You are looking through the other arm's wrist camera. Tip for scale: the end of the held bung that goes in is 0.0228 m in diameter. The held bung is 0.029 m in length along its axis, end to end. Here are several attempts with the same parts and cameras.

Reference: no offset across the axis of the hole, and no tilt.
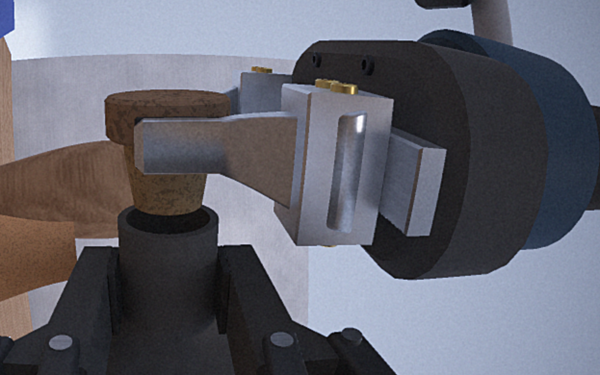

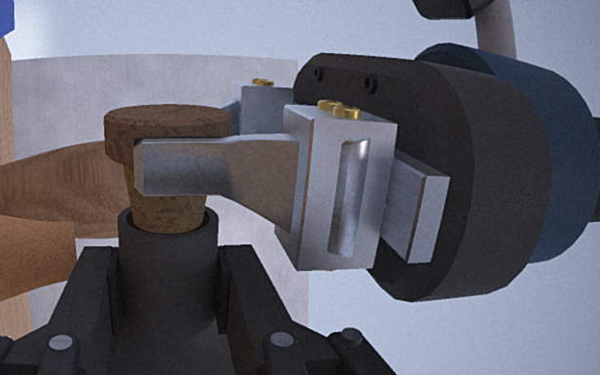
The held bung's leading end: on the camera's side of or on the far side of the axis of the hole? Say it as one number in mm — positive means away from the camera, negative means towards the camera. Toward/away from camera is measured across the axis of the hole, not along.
-2.3
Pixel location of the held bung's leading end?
(168, 219)
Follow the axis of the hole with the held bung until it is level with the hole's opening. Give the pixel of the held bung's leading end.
(168, 220)

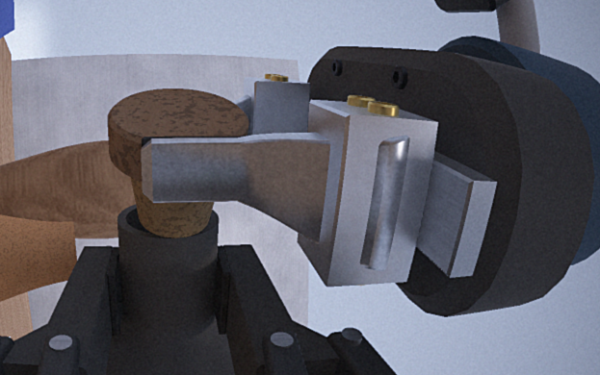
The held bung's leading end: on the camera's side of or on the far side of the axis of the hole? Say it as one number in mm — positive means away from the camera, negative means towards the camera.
-5.2
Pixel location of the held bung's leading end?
(174, 214)
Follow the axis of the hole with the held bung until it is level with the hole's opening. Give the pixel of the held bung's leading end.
(174, 224)

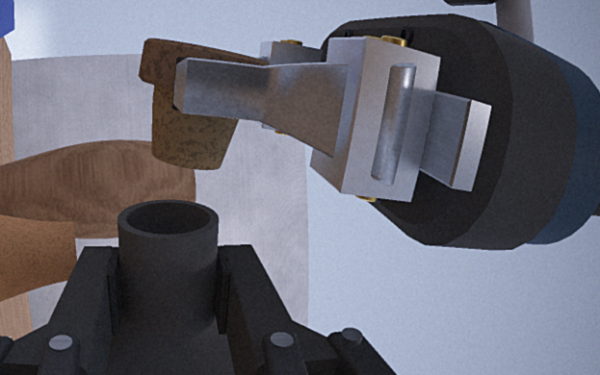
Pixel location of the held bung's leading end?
(186, 159)
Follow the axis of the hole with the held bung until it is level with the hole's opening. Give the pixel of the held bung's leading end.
(185, 216)

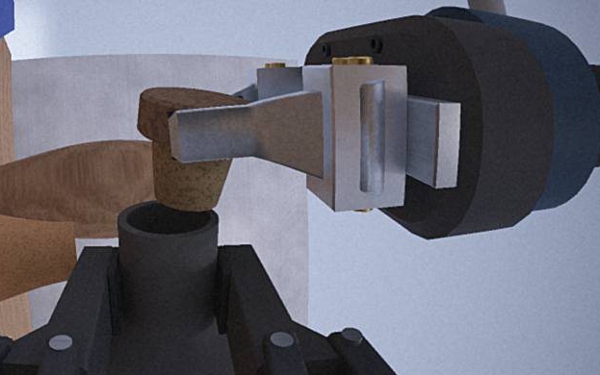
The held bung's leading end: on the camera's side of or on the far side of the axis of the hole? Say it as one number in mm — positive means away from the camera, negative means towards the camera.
7.1
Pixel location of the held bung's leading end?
(186, 197)
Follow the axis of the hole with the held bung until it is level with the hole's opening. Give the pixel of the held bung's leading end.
(186, 207)

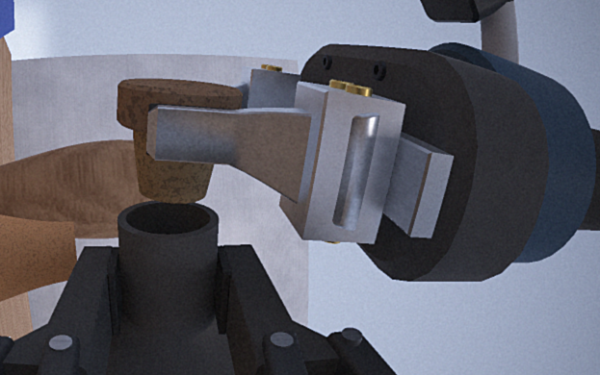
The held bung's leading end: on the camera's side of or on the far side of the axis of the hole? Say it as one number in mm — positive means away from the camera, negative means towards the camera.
1.8
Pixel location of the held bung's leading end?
(172, 191)
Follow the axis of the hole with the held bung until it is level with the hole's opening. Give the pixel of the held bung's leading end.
(172, 214)
